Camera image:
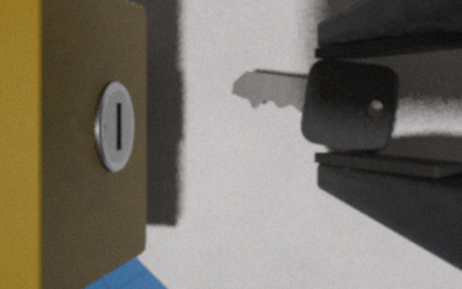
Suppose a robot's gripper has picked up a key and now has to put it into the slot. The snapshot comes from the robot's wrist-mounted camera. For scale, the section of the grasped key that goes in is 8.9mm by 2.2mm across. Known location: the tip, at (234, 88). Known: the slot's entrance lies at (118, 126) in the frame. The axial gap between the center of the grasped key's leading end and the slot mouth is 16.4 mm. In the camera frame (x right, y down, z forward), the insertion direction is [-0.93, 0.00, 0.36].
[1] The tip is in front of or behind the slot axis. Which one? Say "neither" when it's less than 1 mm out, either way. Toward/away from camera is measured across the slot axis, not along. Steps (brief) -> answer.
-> Tip at (234, 88), slot at (118, 126)
Gap along the axis ≈ 16.4 mm
Pushed straight in, it lands at (169, 88)
Its miss has a component of 50.5 px away from the viewer
Scale that way ≈ 1.47 px/mm
Offset = 50.5 / 1.47 = 34.4 mm
Answer: Behind

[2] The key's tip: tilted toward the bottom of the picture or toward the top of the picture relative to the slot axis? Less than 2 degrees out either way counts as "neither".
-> Up

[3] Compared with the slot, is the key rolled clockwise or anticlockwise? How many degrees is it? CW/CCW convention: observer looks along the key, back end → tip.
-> 0 degrees

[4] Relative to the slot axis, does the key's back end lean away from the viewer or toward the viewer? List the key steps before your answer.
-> If it were straight, the key would be seen about 78° from end-on
It's seen about 63° from end-on
Its back end leans 78 - 63 = 15° toward the viewer, so its tip points away from the viewer
Answer: Toward

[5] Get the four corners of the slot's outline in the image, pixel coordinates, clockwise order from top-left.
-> (116, 103), (121, 103), (121, 150), (116, 150)

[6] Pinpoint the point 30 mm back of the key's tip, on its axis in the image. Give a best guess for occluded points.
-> (357, 106)

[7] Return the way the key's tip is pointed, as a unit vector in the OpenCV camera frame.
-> [-0.80, -0.15, 0.58]

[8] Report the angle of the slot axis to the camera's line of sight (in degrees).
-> 68 degrees

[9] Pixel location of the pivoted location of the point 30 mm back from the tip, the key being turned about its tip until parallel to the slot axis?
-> (365, 86)
